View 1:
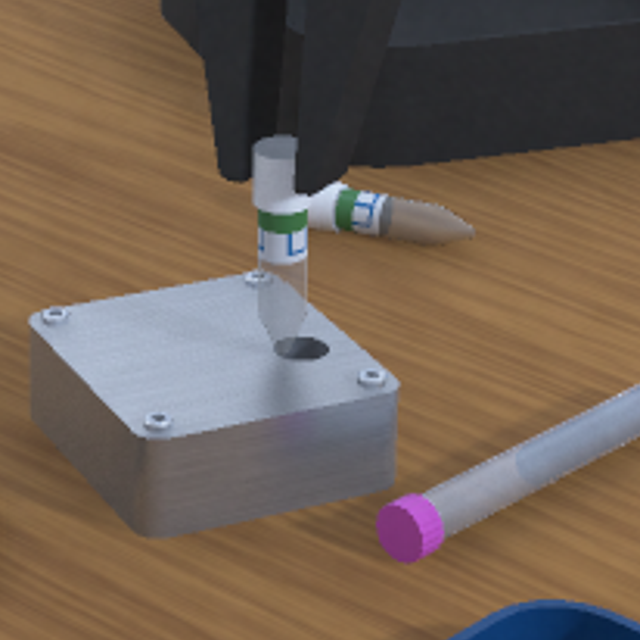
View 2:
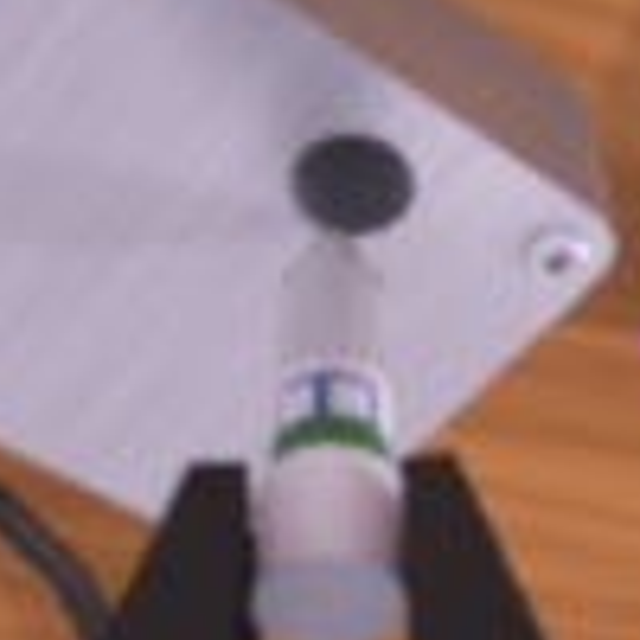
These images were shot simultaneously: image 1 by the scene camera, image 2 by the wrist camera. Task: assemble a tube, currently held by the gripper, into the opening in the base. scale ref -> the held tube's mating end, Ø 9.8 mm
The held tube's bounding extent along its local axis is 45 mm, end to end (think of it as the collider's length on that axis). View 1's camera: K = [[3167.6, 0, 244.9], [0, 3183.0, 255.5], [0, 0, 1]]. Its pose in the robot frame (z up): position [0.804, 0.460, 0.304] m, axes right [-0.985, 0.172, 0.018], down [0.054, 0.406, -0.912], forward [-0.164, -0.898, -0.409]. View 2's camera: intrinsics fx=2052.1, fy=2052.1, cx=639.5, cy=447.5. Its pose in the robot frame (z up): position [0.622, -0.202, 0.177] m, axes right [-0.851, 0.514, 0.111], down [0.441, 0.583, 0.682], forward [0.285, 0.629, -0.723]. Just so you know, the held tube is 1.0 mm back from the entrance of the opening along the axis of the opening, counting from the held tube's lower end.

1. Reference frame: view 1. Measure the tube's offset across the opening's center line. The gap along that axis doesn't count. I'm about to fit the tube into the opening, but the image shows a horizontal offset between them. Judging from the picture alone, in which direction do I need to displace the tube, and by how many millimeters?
Right, 3.8 mm.
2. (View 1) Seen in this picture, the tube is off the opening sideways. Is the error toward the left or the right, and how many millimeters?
Toward the left, 3.8 mm
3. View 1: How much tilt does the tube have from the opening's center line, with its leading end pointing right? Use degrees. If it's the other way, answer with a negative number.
+1
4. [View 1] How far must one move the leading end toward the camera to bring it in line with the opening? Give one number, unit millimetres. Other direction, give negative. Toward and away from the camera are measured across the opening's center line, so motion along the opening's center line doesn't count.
-3.7
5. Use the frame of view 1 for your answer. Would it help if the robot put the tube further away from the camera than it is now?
Yes
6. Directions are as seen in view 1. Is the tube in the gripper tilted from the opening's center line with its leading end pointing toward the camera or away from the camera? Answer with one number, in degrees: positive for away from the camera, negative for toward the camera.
+1
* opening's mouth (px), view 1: (301, 348)
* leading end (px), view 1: (282, 351)
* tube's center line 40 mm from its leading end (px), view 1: (282, 170)
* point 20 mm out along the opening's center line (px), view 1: (303, 259)
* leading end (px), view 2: (332, 235)
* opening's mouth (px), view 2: (352, 185)
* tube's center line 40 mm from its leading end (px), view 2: (329, 557)
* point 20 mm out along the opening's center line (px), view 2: (354, 325)
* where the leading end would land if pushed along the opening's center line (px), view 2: (332, 229)
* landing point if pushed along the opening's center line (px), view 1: (282, 356)
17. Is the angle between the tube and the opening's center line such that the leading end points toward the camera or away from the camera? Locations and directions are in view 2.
toward
